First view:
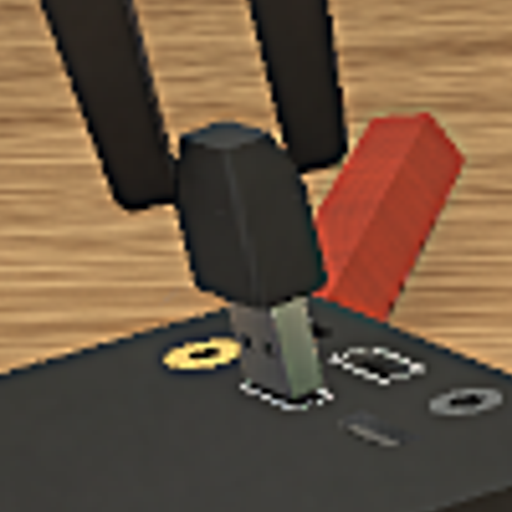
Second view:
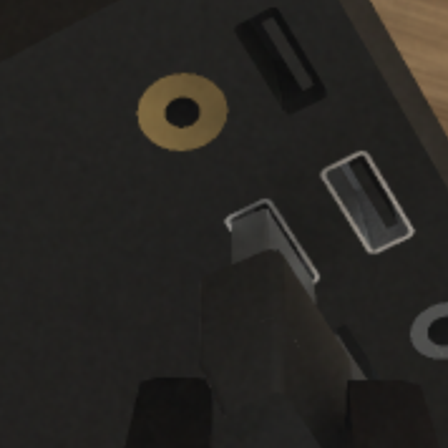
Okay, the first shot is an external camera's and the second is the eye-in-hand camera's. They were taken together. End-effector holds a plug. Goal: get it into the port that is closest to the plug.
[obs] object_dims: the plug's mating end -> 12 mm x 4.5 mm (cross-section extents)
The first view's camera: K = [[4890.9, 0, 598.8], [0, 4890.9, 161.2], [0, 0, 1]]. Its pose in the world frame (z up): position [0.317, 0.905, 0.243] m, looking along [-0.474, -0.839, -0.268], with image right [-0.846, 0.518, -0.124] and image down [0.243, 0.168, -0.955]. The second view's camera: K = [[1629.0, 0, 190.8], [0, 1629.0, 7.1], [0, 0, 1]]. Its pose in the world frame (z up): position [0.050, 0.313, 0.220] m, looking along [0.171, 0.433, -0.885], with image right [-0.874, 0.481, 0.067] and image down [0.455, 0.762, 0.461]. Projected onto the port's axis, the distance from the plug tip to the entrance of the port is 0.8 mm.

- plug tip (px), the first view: (285, 384)
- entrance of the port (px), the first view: (286, 391)
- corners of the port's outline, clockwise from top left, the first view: (243, 385), (280, 374), (330, 396), (293, 408)
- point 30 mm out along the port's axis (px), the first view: (249, 142)
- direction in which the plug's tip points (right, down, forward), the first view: [0.21, 0.94, 0.27]
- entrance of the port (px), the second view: (272, 249)
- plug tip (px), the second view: (273, 253)
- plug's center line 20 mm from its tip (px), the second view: (278, 371)
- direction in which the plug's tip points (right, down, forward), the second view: [0.02, -0.47, 0.88]
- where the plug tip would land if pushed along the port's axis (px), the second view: (272, 248)
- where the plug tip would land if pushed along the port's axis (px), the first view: (286, 391)
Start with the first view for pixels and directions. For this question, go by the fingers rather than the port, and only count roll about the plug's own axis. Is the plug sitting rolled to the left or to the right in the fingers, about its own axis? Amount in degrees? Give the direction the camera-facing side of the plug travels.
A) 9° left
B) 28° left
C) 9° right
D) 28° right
D
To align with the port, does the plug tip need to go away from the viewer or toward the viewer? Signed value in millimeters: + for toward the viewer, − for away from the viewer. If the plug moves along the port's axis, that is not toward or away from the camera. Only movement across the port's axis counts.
0.1
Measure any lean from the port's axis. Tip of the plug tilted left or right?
Right
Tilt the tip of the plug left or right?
Left
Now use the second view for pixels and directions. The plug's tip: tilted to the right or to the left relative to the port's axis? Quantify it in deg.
5° right
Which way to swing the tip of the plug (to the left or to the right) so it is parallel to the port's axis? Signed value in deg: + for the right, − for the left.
-5
